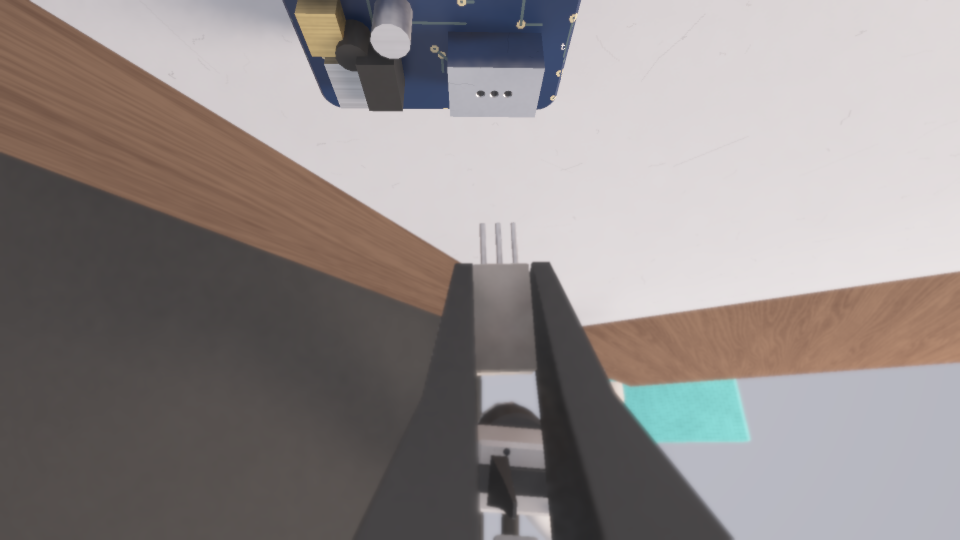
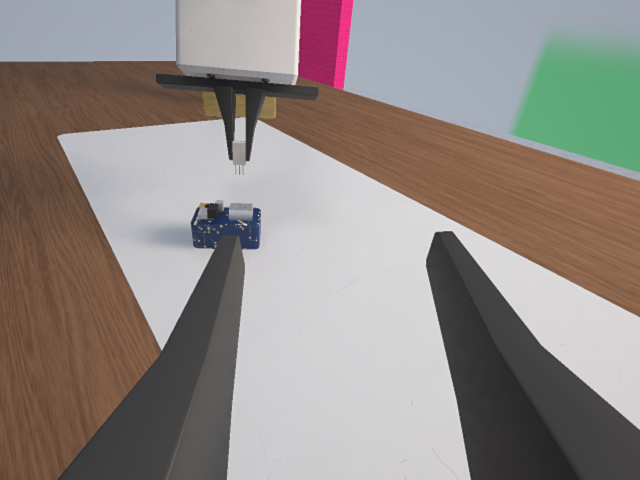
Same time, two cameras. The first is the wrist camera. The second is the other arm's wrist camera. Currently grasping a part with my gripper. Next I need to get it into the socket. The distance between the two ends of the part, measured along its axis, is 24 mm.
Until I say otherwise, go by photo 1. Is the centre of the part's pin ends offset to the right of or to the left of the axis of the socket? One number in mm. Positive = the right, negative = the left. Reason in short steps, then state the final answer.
Tip at x=497, y=223, socket at x=494, y=94
Gap along the axis ≈ 26.7 mm
Pushed straight in, it lands at x=493, y=99
Its miss has a component of 0.9 px to the left
Scale that way ≈ 5.33 px/mm
Offset = 0.9 / 5.33 = 0.2 mm
=> -0.2
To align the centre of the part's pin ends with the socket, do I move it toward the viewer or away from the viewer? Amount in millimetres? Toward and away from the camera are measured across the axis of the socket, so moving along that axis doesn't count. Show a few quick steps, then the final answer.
Photo 1: tip at x=497, y=223, socket at x=494, y=94
Photo 2: tip at x=239, y=174, socket at x=241, y=206
Let g be the gap along the axis, d the offset away from photo 1's camera, and s the offset to the right in photo 1
s ≈ -0.2 mm
In photo 1 it looks 19.7 mm out along the axis: 0.7 g + 0.71 d = 19.7
In photo 2 it looks 23.1 mm out along the axis: 0.89 g - 0.46 d - 0.01 s = 23.1
Solving: g = 26.7 mm, d = 1.4 mm
=> Toward, 1.4 mm
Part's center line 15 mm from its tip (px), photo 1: x=502, y=311
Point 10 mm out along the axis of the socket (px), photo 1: x=495, y=137
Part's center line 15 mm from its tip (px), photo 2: x=239, y=154
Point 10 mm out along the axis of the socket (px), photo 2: x=240, y=194
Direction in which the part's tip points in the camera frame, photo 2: [-0.10, 0.84, 0.54]
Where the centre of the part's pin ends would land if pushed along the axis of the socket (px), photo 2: x=240, y=207
